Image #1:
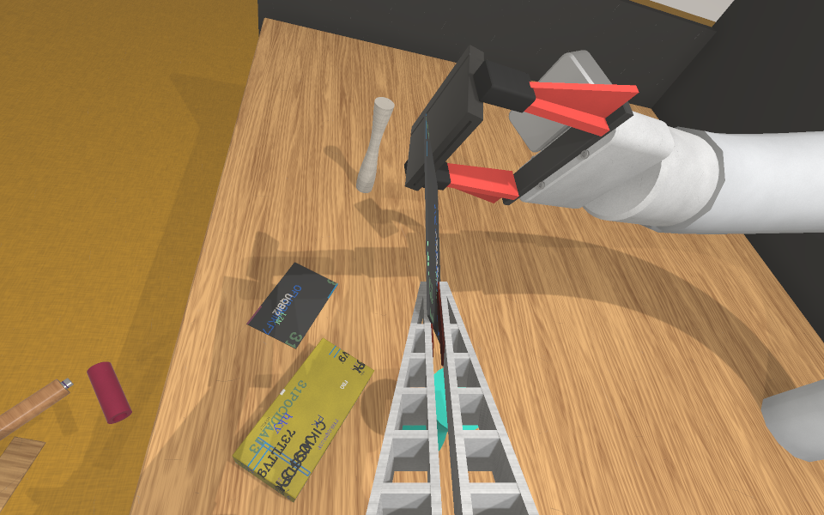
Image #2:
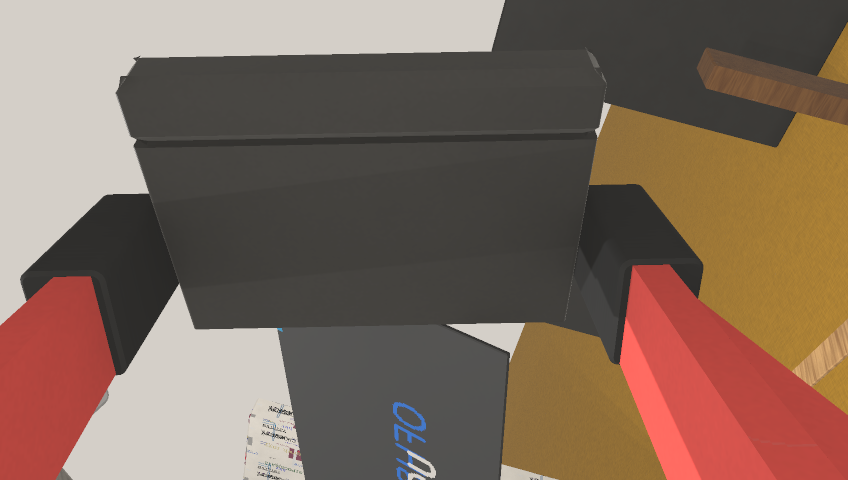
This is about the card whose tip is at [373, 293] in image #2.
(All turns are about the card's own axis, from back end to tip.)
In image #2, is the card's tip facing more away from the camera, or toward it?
Toward

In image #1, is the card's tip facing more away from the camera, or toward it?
Away

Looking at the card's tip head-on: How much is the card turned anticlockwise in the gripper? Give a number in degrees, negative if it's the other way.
-9

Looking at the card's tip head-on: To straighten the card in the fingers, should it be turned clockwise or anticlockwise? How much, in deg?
9° anticlockwise

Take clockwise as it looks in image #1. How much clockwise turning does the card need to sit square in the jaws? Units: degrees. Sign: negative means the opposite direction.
9

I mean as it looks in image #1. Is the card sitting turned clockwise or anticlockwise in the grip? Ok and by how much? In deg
9° anticlockwise
